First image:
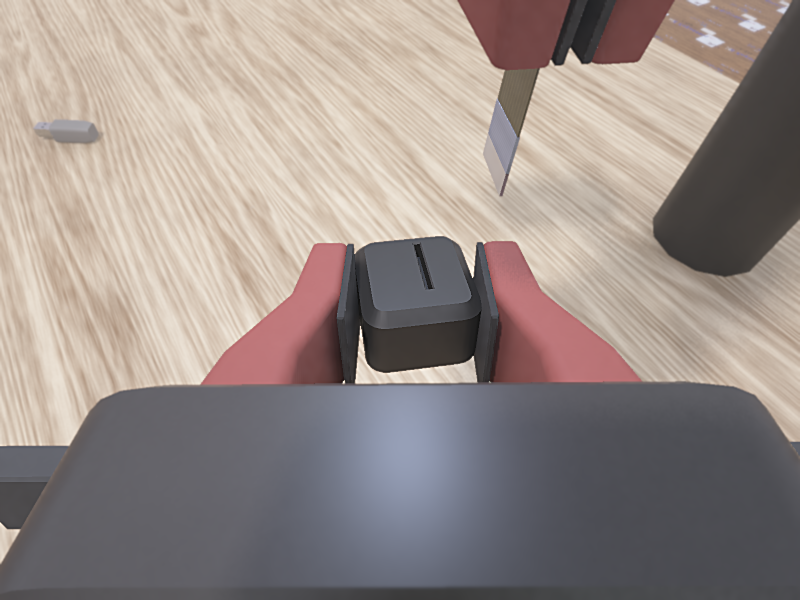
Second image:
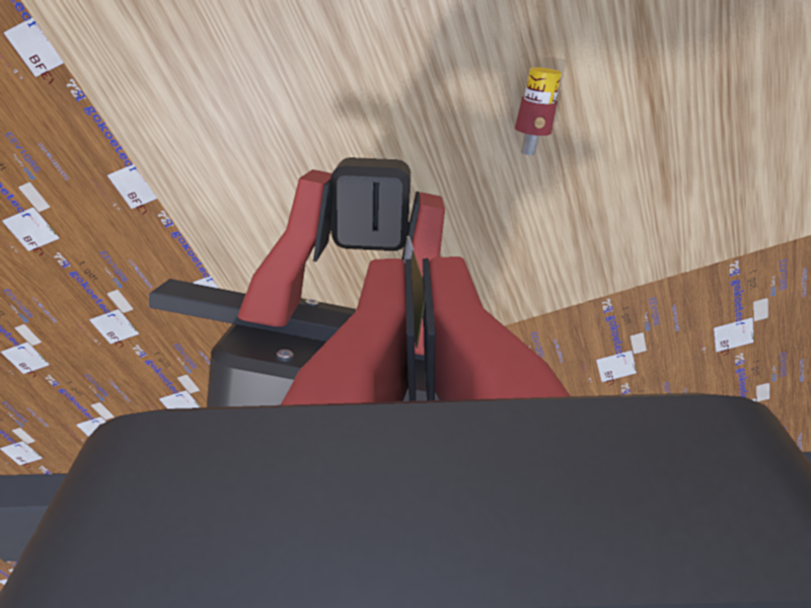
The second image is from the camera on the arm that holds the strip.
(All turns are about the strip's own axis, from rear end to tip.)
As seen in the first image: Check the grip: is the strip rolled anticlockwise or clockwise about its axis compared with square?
clockwise
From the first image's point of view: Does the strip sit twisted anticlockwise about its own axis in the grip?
no
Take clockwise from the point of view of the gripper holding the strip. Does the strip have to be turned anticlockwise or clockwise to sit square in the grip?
anticlockwise
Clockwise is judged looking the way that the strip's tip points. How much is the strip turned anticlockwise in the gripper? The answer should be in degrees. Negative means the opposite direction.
-9
